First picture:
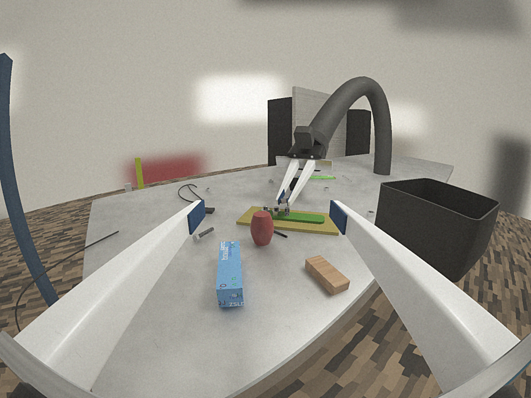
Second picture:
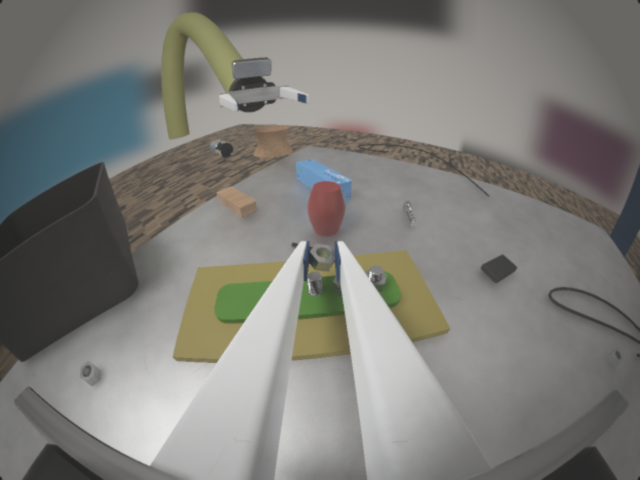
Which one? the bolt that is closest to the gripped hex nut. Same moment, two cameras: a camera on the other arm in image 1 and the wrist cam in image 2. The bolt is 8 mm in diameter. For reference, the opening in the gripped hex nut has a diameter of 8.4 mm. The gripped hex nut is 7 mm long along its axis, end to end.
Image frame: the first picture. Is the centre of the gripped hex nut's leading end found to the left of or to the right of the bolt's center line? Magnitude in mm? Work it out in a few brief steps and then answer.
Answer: Lower end at (285, 202), bolt at (287, 207)
Gap along the axis ≈ 8.7 mm
Pushed straight on, it lands at (285, 207)
Its miss has a component of 2.1 px to the left
Scale that way ≈ 0.64 px/mm
Offset = 2.1 / 0.64 = 3.3 mm
Answer: left, 3.3 mm
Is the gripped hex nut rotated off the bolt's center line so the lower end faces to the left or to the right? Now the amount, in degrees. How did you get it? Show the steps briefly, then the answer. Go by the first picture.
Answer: Lower end at (285, 202)
10 mm back along its center line: (283, 196)
If it were straight, that would be at (285, 196)
The difference has a component of 1.6 px to the left
At about 0.65 px/mm, that's 1.6 / 0.65 = 2.5 mm
Its upper end leans asin(2.5 / 10) = 14° that way, so its lower end points to the right
Answer: right, 14 degrees
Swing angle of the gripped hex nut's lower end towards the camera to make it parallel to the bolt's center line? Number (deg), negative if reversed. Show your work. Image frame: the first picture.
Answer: If it were straight, the gripped hex nut would be seen about 71° from end-on
It's seen about 81° from end-on
Its upper end leans 81 - 71 = 10° further from the camera, so its lower end points nearer to the camera
Answer: -10
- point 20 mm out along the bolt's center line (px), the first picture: (287, 195)
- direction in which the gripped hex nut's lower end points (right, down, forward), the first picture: [0.23, 0.96, 0.13]
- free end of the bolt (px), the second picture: (314, 275)
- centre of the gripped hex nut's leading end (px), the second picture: (320, 262)
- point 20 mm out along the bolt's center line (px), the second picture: (314, 247)
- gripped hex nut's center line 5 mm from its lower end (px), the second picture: (323, 255)
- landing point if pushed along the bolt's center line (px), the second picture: (320, 273)
